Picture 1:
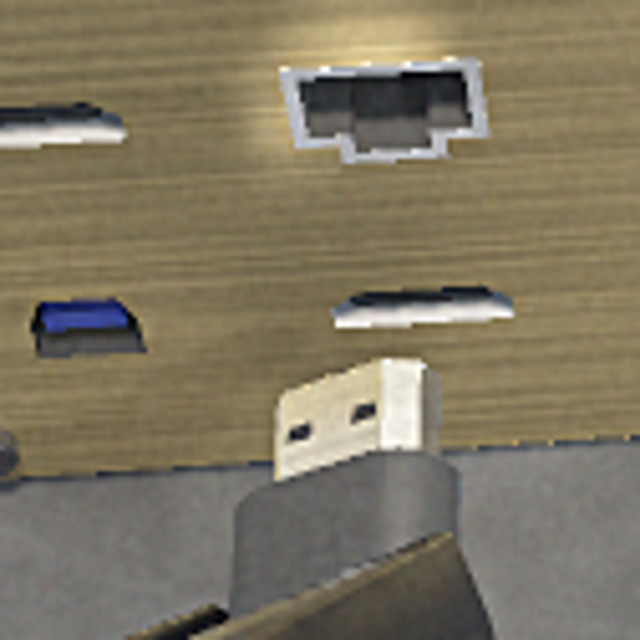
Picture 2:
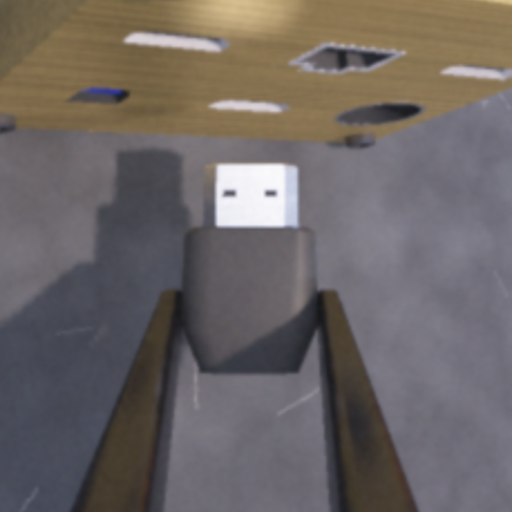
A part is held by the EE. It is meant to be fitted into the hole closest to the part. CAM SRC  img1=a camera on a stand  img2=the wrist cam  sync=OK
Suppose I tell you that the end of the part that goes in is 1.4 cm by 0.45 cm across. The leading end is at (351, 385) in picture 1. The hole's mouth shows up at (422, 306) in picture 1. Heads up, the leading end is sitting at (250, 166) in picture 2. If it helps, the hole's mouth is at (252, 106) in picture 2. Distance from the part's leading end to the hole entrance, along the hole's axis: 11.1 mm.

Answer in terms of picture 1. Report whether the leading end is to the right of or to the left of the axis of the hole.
left

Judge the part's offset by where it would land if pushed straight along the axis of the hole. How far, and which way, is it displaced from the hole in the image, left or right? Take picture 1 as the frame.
5.7 mm left

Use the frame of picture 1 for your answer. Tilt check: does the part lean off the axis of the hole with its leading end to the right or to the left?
right

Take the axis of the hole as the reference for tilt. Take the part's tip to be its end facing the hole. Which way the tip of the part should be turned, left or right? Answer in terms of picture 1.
It should be turned to the left.

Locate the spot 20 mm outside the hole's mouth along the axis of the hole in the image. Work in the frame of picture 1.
(430, 522)

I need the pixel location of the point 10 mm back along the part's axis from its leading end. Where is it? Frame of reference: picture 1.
(347, 501)

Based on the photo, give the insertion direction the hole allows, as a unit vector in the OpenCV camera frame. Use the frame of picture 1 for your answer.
[-0.09, -0.89, 0.44]

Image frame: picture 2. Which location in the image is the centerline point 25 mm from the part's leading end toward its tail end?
(249, 351)

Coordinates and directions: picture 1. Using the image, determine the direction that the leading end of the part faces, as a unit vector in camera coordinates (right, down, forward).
[-0.03, -0.92, 0.39]

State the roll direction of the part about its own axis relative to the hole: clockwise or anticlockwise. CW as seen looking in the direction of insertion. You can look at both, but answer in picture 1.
anticlockwise

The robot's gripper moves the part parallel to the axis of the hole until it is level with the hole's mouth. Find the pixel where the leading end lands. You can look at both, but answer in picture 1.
(348, 265)

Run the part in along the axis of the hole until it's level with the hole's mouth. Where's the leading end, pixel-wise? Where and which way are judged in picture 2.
(245, 93)

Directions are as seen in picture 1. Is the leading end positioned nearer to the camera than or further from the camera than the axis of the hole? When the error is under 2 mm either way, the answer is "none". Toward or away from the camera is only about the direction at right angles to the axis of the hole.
nearer

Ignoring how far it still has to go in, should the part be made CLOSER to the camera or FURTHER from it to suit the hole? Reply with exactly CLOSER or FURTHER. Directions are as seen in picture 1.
FURTHER

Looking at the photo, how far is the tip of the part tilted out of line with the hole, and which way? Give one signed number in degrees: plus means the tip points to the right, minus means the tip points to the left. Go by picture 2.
5°

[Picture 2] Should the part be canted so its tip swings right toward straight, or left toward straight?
Left
